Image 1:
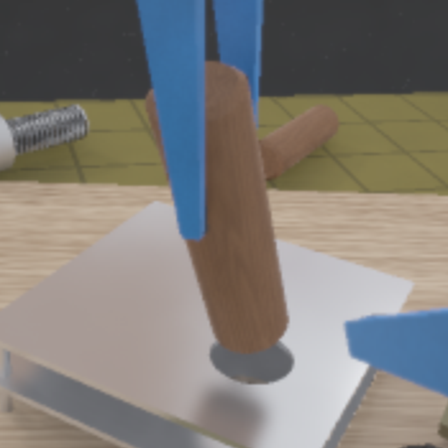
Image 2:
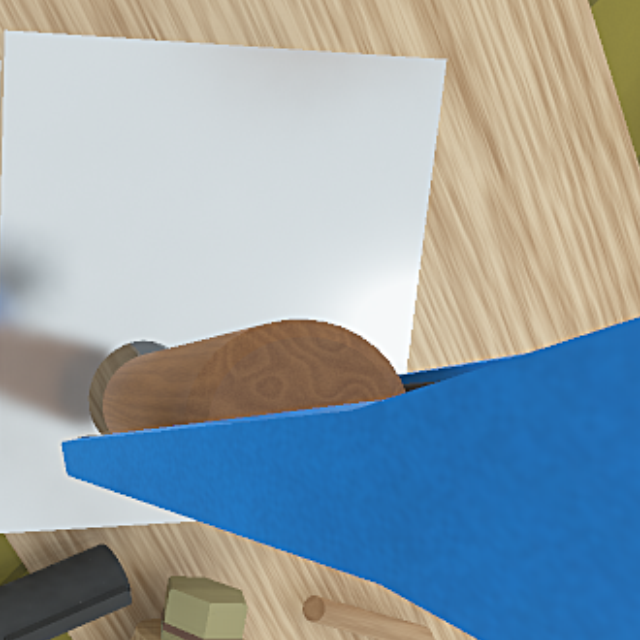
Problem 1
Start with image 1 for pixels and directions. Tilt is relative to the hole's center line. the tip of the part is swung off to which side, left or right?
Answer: right

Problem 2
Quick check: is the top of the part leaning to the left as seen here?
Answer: Yes.

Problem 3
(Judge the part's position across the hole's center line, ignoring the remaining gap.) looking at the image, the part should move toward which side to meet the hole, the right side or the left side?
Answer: the right side

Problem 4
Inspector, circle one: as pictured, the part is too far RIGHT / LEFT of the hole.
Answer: Left

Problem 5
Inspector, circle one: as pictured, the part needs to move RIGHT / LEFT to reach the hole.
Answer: Right

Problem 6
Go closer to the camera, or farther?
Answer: Farther.

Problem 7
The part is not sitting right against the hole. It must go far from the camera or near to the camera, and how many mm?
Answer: Far from the camera, by 4.1 mm.

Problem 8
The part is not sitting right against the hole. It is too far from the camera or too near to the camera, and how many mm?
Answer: Too near to the camera, by 4.1 mm.

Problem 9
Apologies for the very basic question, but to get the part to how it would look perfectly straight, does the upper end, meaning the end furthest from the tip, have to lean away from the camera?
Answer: Yes

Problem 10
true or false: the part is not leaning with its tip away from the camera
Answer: false

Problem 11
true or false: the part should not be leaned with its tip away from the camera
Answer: true
